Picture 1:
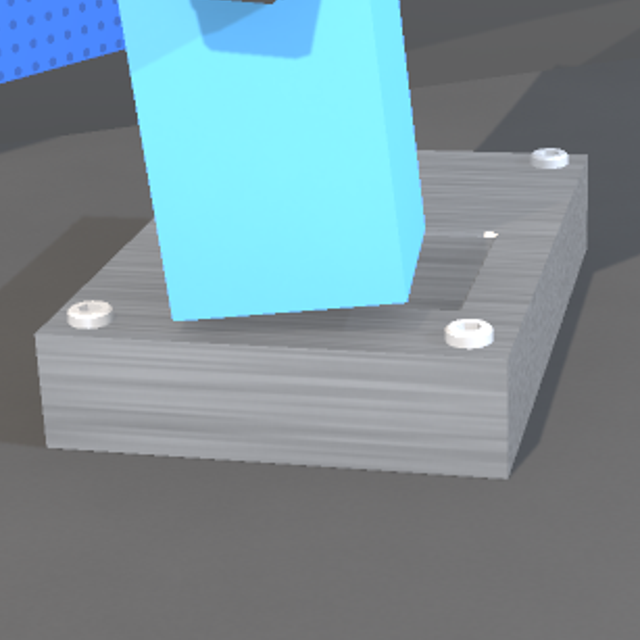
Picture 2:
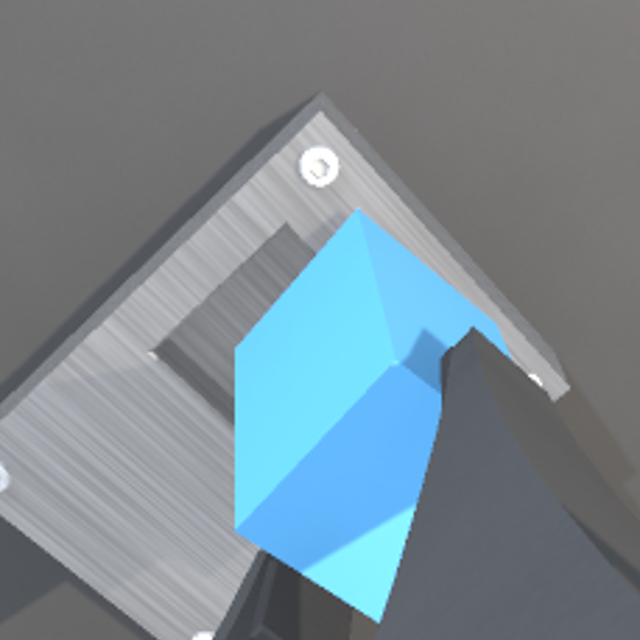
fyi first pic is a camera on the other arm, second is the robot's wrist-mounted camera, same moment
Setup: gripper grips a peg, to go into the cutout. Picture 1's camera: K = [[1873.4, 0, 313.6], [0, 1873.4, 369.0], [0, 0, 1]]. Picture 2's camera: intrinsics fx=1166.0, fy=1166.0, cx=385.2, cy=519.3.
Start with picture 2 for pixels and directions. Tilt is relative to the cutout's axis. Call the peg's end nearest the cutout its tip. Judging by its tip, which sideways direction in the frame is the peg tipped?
Left
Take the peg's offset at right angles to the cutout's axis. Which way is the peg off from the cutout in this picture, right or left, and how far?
Right, 12.9 mm
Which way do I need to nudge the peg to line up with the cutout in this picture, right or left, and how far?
Left, 12.9 mm
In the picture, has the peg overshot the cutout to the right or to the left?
It has overshot to the right.
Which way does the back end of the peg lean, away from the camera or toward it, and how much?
Away from the camera, 4 degrees.
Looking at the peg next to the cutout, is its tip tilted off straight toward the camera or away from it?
Its tip is tilted off toward the camera.
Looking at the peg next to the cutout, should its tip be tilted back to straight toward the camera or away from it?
Its tip should be tilted back away from the camera.
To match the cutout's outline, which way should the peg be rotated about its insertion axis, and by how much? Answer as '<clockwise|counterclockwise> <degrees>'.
clockwise 6
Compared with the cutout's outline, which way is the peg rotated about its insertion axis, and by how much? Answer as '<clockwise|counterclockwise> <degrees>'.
counterclockwise 6
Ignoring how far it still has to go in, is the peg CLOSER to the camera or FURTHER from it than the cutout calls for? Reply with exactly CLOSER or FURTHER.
CLOSER
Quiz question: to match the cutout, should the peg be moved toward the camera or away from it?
Away from it
